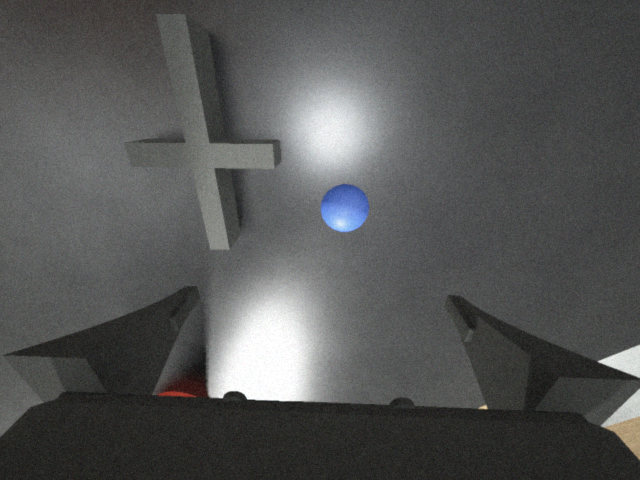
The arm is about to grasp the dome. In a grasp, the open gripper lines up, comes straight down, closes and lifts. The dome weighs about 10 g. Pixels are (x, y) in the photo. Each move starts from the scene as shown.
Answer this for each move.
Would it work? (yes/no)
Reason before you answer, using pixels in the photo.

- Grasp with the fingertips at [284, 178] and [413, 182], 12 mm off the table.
Way in: clear.
Between the pads: nothing. They close 7 mm to the side of it.
Answer: no

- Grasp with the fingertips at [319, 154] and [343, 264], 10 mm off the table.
Way in: clear.
The fingers overlap it by 9 mm from their tips.
They meet a corner or a slope.
That's too steep for friction to hold.
Answer: no
